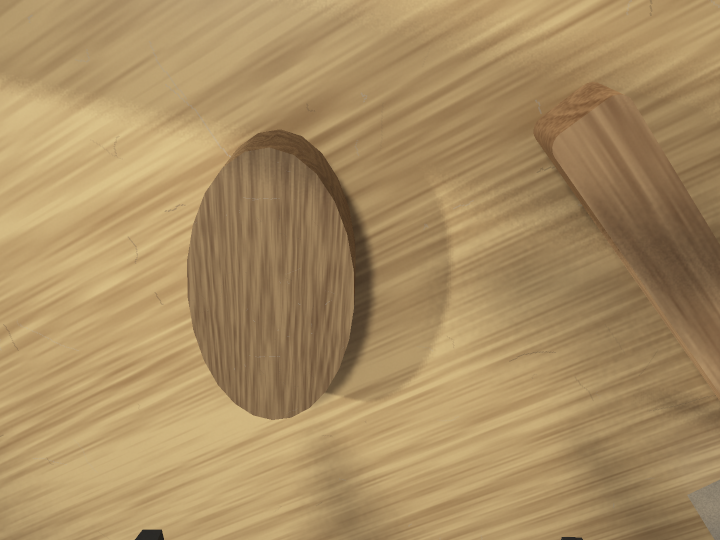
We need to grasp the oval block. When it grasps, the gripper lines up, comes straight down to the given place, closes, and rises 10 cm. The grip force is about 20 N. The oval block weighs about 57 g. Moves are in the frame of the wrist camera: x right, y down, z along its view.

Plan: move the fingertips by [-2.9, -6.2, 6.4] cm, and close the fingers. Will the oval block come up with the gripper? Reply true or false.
true
